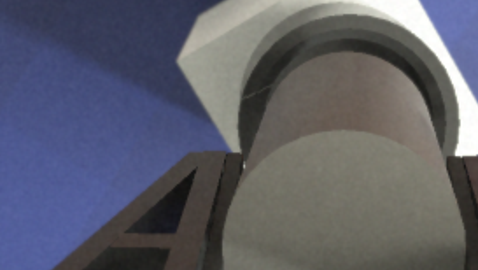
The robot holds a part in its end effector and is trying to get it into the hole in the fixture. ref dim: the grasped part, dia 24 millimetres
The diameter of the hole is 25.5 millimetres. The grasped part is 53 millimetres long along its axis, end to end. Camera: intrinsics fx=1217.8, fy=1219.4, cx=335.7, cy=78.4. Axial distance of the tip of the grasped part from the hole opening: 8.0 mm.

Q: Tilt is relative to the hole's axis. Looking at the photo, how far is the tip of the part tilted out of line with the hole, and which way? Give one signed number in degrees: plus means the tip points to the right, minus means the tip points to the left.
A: 5°

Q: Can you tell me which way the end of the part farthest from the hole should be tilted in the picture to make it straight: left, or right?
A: Right

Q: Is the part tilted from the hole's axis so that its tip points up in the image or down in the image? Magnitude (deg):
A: up, 1 degree

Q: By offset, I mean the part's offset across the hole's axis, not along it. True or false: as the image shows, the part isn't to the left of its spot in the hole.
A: False

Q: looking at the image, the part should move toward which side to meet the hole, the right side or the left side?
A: the right side

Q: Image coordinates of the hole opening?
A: (349, 125)

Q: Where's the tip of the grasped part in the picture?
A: (346, 135)

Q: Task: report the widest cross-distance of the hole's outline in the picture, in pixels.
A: 172 px

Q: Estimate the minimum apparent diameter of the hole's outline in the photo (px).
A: 168 px

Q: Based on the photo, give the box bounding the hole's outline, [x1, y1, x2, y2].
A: [263, 40, 434, 208]

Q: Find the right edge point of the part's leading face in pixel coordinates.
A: (431, 136)

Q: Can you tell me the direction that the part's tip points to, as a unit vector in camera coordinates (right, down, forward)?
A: [0.01, -0.17, 0.99]

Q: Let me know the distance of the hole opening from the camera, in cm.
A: 18.0 cm

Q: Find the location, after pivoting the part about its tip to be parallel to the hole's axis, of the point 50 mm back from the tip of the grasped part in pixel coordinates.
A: (383, 230)

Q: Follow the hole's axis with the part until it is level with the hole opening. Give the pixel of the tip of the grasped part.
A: (342, 125)
